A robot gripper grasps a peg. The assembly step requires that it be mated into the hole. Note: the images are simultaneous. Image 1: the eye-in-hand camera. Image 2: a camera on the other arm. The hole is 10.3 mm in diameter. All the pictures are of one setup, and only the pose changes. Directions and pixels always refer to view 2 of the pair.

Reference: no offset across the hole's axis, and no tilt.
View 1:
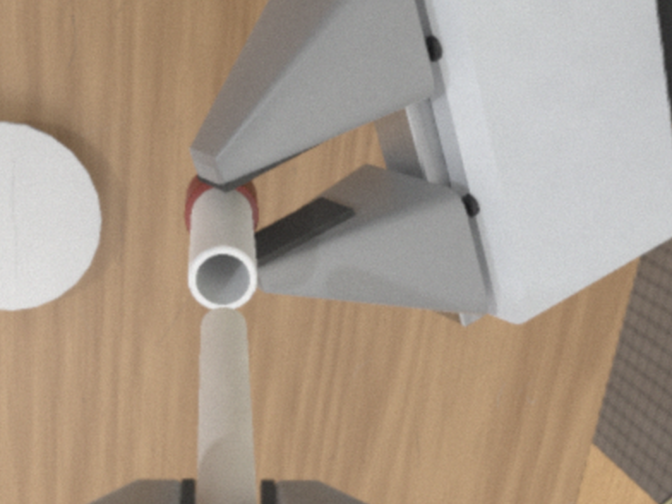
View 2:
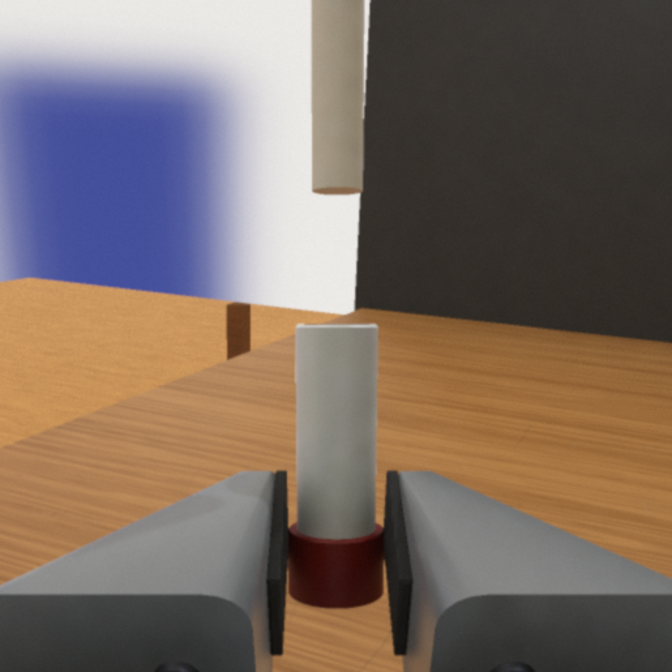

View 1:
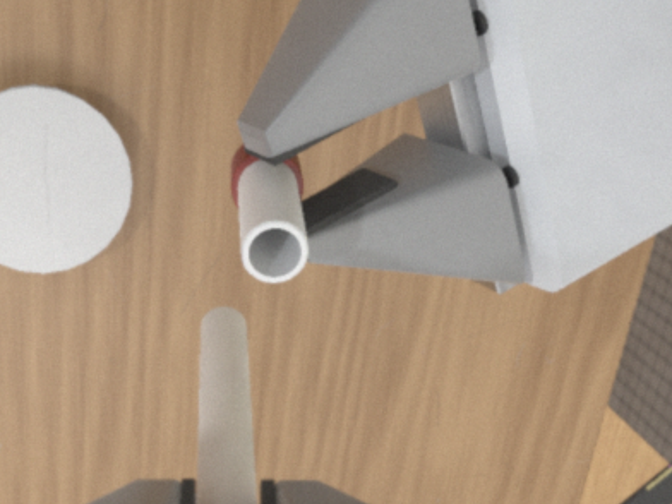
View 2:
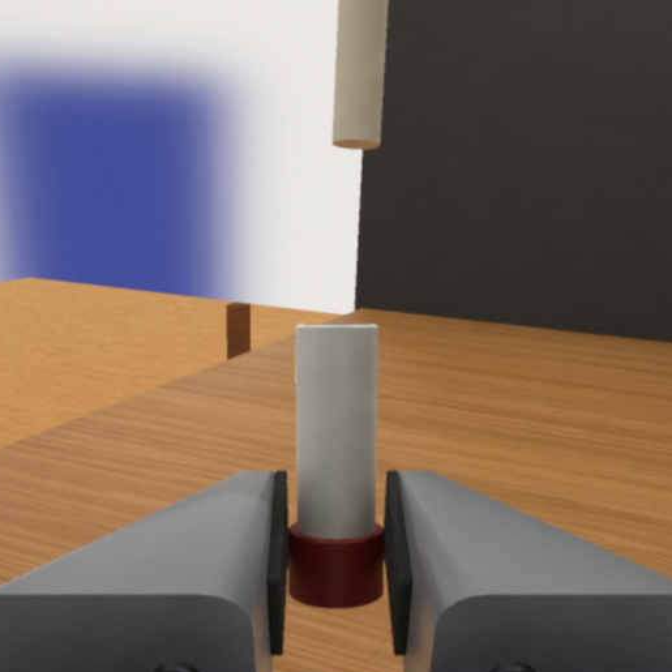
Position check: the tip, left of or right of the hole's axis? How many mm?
3 mm right
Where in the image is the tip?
(355, 144)

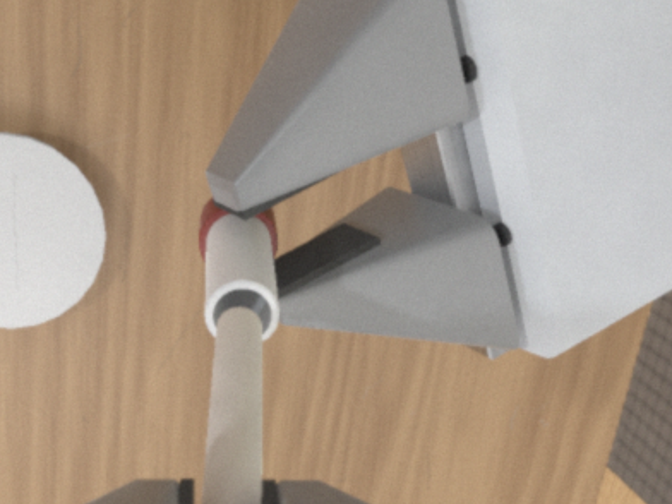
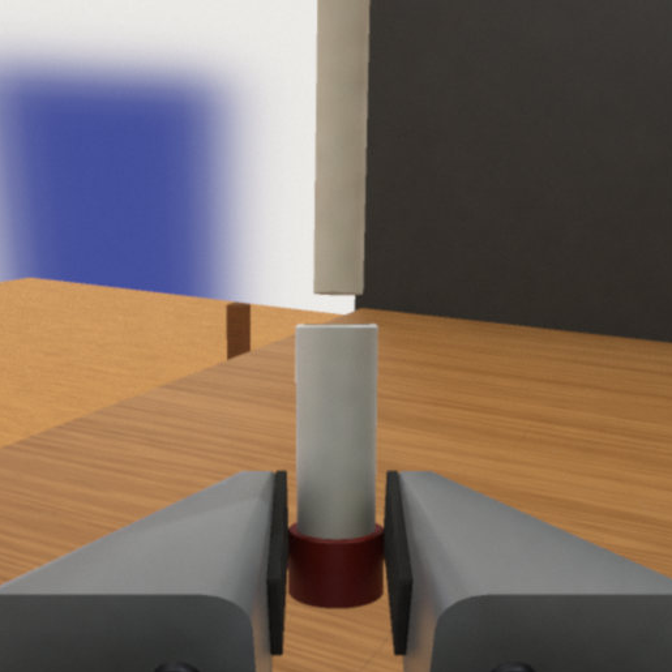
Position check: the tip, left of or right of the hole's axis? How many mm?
0 mm
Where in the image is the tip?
(338, 293)
